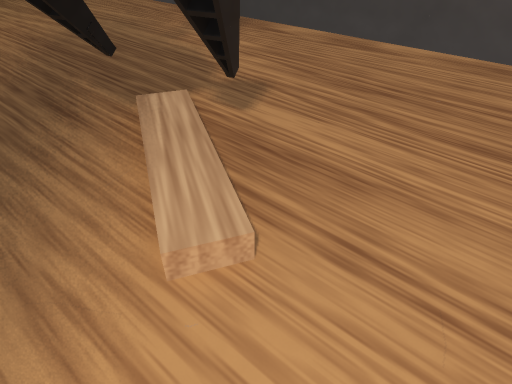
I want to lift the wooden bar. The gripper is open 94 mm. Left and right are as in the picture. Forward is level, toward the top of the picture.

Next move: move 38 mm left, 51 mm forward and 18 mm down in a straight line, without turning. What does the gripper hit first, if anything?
Nothing
